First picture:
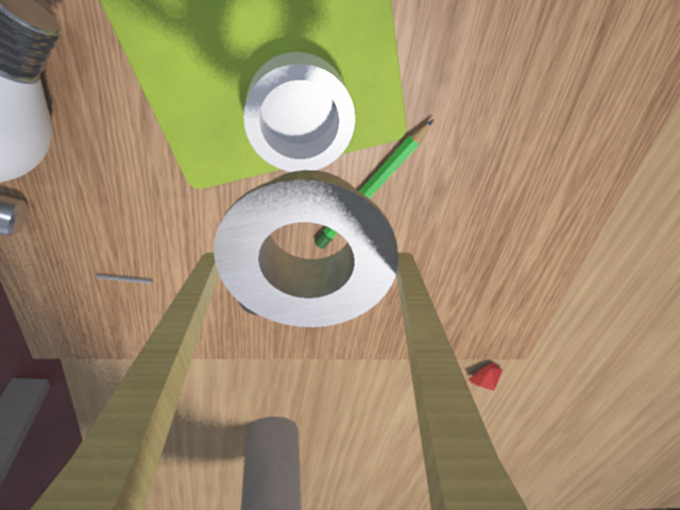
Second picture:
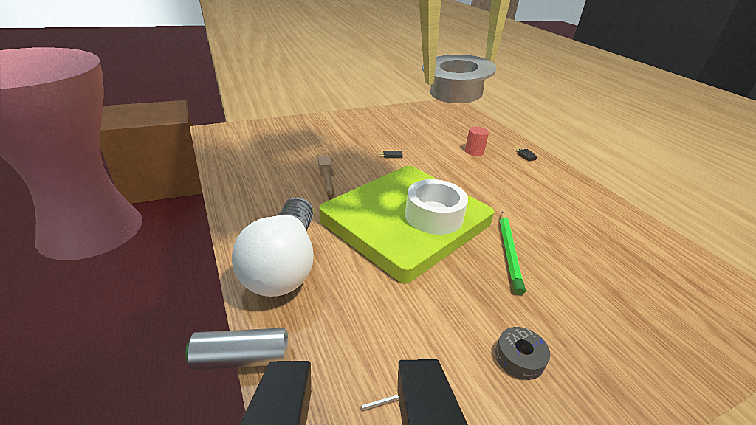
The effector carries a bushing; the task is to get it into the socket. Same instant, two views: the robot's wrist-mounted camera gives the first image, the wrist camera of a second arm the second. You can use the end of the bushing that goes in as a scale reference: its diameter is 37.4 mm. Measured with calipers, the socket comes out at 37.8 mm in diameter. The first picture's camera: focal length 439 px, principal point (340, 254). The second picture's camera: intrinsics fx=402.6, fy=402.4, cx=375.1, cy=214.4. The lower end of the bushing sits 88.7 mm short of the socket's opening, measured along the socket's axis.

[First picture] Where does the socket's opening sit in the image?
(300, 122)
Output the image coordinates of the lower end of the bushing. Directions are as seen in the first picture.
(310, 224)
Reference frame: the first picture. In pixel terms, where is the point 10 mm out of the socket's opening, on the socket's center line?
(300, 130)
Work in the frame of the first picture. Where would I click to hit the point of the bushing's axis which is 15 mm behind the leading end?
(307, 253)
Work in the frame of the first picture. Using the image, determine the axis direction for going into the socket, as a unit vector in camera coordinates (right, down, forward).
[-0.11, -0.60, 0.79]
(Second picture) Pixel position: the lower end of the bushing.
(456, 92)
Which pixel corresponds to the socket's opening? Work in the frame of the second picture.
(437, 194)
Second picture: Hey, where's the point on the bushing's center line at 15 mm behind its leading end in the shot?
(458, 72)
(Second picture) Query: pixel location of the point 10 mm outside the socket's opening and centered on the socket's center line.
(439, 185)
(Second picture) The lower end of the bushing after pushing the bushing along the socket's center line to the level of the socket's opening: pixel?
(437, 195)
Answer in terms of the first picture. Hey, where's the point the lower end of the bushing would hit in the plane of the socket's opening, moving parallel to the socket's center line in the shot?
(300, 122)
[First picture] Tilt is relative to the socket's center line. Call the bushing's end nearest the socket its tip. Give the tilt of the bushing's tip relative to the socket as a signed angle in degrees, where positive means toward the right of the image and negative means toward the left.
+6.2°
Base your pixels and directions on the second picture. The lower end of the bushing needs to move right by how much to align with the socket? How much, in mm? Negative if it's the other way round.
-0.1
